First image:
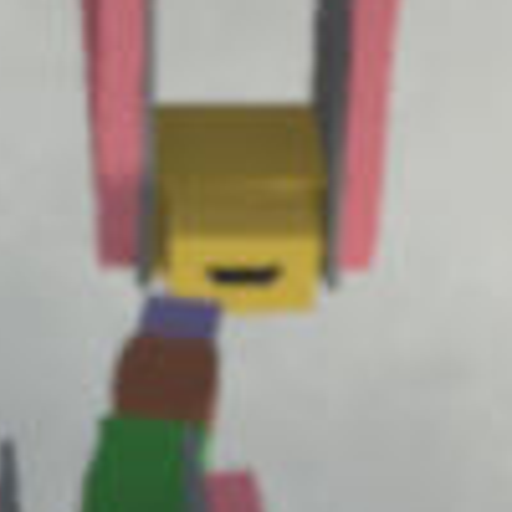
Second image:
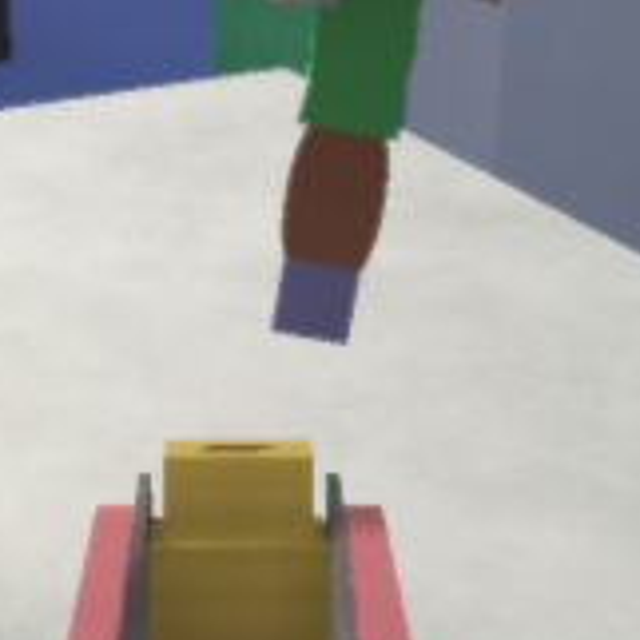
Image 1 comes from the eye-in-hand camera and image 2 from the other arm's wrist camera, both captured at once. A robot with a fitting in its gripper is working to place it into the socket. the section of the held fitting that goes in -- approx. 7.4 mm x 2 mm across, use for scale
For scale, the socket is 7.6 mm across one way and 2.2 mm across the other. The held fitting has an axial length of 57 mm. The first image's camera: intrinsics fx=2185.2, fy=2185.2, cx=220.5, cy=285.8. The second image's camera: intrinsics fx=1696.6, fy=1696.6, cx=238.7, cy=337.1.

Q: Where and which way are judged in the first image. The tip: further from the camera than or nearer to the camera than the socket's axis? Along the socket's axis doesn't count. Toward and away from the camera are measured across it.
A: nearer
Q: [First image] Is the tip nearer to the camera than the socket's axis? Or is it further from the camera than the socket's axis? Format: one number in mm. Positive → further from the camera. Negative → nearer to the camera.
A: -5.5
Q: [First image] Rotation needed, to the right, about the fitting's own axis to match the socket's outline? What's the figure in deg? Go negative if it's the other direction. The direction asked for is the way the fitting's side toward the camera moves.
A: 0
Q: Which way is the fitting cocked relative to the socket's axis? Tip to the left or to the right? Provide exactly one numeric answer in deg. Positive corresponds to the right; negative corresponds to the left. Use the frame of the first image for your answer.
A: 11
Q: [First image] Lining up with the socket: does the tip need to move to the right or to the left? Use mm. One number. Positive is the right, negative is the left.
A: 5.9
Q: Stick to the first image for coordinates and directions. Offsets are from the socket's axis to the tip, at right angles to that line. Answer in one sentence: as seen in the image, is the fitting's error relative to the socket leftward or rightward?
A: Its error is leftward.
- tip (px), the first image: (184, 304)
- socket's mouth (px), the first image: (243, 276)
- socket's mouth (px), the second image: (238, 447)
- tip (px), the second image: (308, 337)
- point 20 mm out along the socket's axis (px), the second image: (237, 244)
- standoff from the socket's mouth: 11.4 mm
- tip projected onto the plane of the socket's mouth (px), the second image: (308, 456)
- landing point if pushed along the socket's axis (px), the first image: (178, 237)
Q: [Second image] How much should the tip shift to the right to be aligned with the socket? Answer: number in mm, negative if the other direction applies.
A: -6.7
